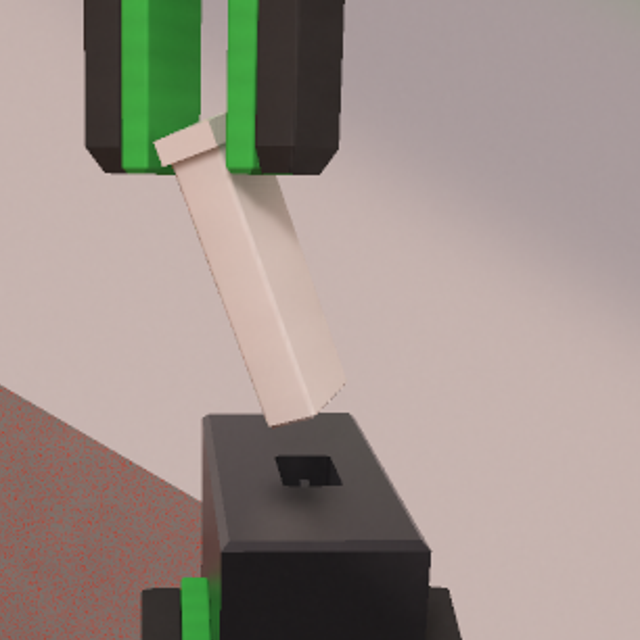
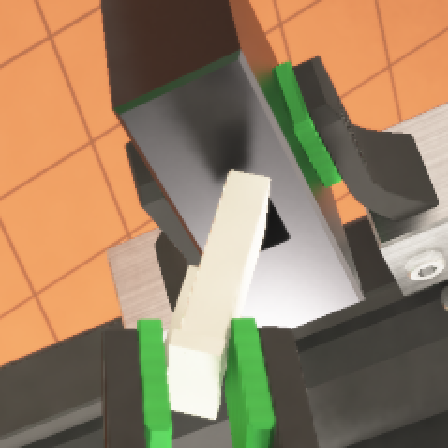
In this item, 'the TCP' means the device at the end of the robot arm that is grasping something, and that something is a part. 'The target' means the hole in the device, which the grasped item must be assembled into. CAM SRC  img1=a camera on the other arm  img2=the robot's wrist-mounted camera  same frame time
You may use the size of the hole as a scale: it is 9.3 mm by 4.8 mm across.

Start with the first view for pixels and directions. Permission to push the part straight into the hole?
Not yet. Swing the part's back end 21° right, pivoting on its leading end. Roll it 27° counterclockwise, as seen from its back end. Move the part 6.1 mm toward the camera. Then slide it straight in.
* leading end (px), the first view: (309,406)
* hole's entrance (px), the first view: (307,470)
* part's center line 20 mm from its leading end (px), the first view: (228,180)
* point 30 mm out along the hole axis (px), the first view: (320,84)
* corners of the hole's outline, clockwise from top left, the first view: (273,455), (329,455), (343,486), (283,486)
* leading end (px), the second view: (247,201)
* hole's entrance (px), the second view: (257,219)
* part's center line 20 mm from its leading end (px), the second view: (204,343)
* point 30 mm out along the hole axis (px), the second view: (302,415)
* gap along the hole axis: 4.0 mm
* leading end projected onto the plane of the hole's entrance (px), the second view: (242,179)
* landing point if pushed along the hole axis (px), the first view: (307,451)

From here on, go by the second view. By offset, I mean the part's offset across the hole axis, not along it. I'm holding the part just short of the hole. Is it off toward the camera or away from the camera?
It's off toward the camera.

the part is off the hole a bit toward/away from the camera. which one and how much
toward, 6.1 mm
